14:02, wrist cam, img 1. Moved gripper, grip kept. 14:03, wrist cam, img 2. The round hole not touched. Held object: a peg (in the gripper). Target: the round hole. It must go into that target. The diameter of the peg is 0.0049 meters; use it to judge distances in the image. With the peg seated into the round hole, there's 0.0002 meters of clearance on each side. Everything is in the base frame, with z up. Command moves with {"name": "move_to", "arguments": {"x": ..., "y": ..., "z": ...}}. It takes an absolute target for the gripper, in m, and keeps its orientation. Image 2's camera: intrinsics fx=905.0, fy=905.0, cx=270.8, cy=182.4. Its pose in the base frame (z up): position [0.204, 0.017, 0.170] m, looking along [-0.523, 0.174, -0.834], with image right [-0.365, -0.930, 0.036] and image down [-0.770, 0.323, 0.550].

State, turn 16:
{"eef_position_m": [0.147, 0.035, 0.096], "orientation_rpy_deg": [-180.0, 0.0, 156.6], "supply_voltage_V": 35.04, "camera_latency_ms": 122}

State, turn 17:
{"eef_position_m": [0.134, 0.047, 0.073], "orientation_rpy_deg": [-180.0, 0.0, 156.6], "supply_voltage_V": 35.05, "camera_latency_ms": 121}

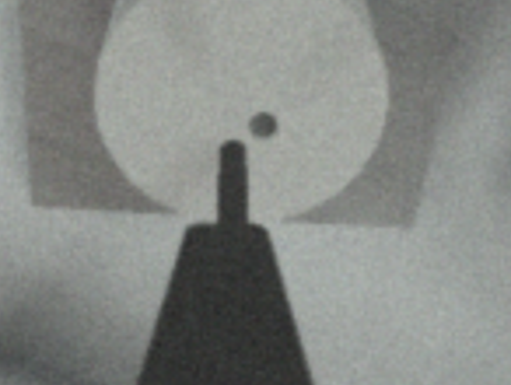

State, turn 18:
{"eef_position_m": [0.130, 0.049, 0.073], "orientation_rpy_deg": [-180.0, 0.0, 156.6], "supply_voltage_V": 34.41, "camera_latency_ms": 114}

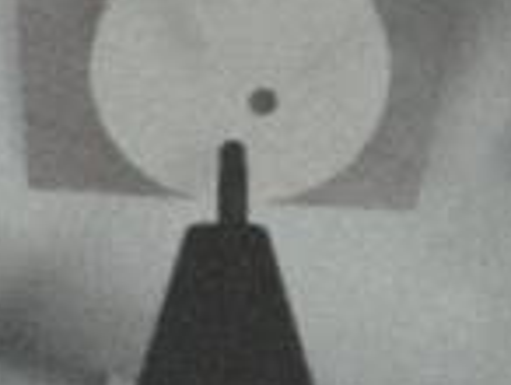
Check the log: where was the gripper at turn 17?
[0.134, 0.047, 0.073]
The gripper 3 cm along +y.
{"name": "move_to", "arguments": {"x": 0.130, "y": 0.079, "z": 0.073}}
